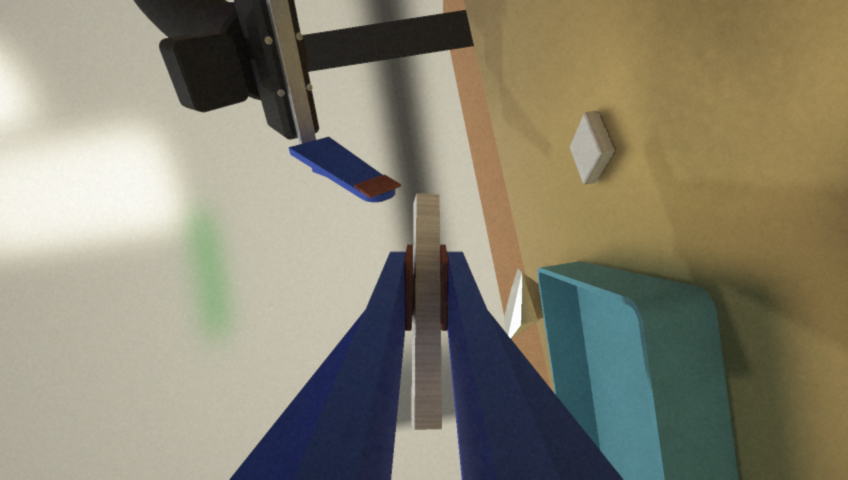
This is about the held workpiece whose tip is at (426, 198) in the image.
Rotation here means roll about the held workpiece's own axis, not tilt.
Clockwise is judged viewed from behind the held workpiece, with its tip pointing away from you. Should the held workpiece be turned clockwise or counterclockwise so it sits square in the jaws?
Counterclockwise
